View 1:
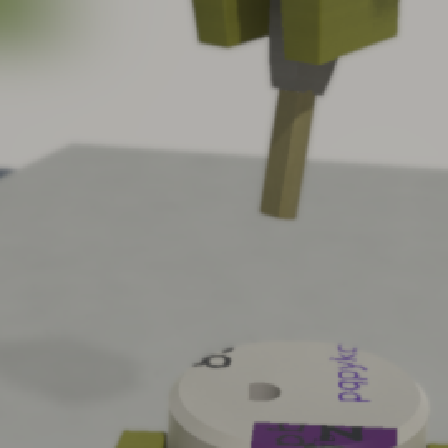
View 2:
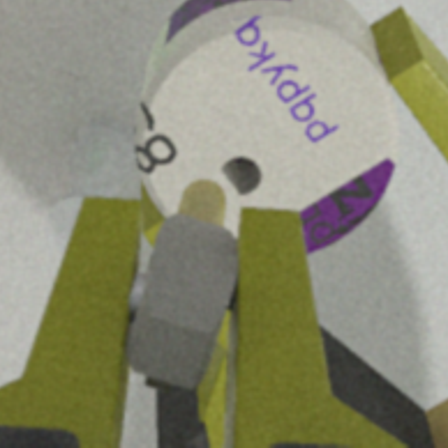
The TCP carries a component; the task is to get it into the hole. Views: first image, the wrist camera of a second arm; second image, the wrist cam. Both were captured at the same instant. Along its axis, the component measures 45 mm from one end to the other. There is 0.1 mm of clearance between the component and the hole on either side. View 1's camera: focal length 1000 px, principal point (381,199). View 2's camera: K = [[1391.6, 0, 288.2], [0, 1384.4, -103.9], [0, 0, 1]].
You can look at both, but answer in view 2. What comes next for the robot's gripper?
Swing the component's rear end 11.7° away from the viewer, pivoting on its tip. Roll it 39.1° clockwise, as seen from its rear end. Shift the component 4.0 mm to the right and 6.5 mm away from the viewer. Then push it straight in.
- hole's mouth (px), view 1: (260,391)
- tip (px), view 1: (277,216)
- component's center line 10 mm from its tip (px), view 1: (289,138)
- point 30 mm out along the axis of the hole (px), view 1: (271,154)
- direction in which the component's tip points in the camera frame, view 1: [-0.17, 0.98, 0.07]
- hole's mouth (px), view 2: (240,176)
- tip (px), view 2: (203,200)
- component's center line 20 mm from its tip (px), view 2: (192,255)
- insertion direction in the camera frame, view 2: [-0.02, -0.24, 0.97]
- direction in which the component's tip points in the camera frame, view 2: [-0.01, -0.04, 1.00]
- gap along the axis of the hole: 20.4 mm
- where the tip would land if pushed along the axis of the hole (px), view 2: (210,125)
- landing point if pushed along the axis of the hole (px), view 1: (269,366)
